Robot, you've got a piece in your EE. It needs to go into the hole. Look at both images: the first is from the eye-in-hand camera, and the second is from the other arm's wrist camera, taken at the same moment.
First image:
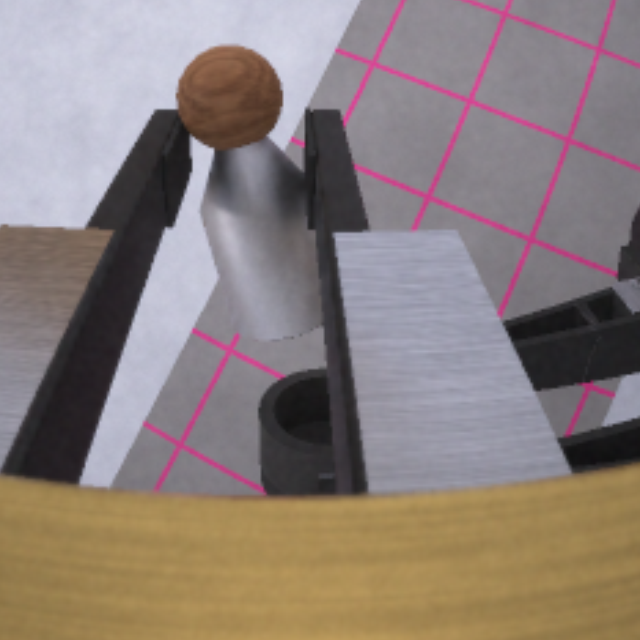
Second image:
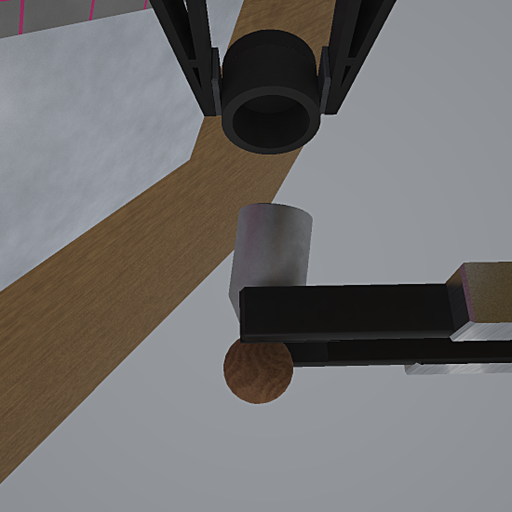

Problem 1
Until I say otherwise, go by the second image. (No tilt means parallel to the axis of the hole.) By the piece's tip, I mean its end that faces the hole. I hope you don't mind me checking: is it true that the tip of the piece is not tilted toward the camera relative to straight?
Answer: No

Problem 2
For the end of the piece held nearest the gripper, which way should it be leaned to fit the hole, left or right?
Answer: right

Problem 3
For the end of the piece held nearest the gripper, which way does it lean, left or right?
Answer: left

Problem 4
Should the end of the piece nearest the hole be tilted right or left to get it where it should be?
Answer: left

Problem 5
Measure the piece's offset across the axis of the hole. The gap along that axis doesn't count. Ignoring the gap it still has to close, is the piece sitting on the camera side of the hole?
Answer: No

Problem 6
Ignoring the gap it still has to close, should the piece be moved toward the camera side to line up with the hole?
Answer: Yes
